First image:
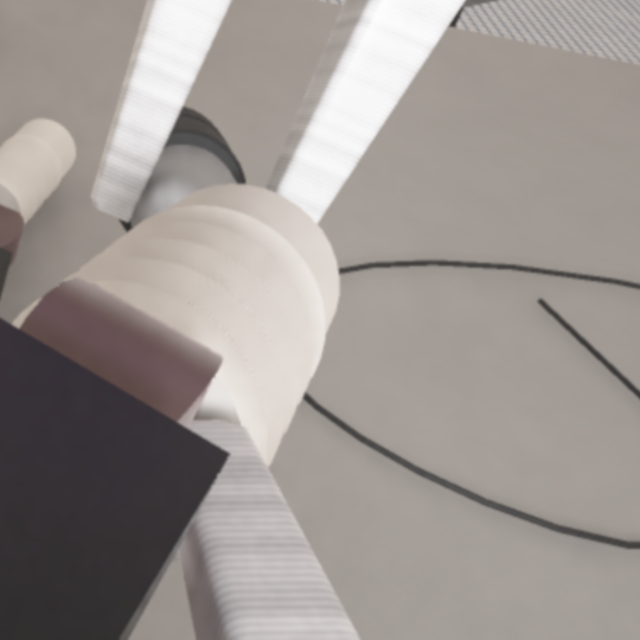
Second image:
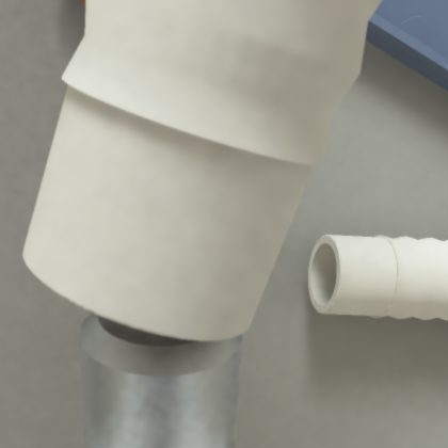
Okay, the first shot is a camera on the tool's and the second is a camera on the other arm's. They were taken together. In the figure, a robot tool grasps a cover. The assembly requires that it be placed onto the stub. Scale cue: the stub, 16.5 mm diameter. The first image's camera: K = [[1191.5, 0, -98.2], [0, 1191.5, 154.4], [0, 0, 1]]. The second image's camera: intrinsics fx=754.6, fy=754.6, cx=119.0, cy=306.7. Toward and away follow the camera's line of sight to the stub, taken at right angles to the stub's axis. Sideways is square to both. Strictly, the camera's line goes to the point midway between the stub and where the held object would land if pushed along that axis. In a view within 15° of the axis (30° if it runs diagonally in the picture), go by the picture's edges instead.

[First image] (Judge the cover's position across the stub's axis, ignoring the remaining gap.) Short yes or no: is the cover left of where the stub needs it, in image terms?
No
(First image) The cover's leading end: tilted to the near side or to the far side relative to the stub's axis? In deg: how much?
9° to the far side
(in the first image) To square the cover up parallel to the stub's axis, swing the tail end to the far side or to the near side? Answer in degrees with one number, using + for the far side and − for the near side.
9
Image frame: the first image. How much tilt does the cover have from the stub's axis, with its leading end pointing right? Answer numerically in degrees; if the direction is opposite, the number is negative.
17
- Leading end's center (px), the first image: (238, 277)
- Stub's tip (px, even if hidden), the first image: (211, 271)
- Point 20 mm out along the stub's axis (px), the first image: (233, 325)
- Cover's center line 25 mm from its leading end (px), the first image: (185, 341)
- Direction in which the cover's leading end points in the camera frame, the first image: [0.46, -0.16, 0.87]
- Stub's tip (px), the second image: (160, 314)
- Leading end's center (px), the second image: (137, 285)
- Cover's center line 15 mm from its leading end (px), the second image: (188, 132)
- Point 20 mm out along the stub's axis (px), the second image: (161, 112)
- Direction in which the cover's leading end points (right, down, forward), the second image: [-0.29, 0.89, 0.34]
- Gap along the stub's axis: 4 mm
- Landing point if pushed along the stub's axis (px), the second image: (137, 321)
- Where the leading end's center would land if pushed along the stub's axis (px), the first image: (234, 268)
